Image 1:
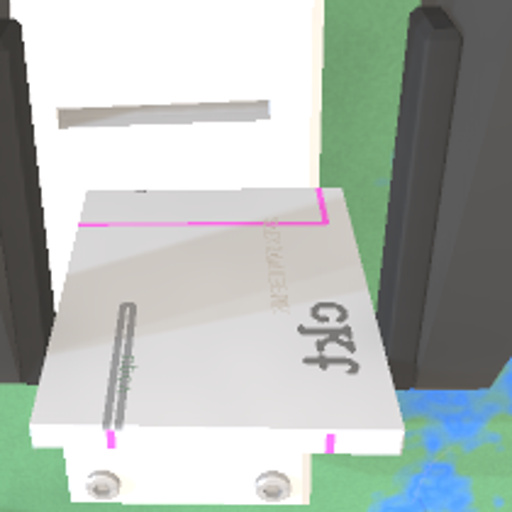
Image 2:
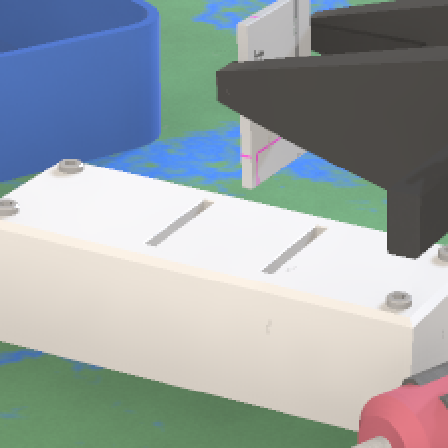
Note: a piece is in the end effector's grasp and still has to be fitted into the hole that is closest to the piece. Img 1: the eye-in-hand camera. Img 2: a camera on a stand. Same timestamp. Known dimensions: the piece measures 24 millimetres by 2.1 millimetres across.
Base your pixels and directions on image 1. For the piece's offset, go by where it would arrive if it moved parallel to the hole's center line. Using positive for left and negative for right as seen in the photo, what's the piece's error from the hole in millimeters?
-6 mm
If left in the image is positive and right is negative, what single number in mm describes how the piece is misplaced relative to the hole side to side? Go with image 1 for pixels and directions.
-6 mm
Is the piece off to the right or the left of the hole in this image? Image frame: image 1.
The right
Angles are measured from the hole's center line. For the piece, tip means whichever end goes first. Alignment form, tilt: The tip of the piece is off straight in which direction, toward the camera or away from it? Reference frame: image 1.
The tip is off straight by 2° toward the camera.
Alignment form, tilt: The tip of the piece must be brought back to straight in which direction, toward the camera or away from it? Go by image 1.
The tip must be brought back 2° away from the camera.
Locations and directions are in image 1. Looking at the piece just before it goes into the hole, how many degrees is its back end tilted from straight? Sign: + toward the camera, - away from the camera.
-2°
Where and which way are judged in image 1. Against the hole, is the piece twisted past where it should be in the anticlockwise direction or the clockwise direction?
clockwise
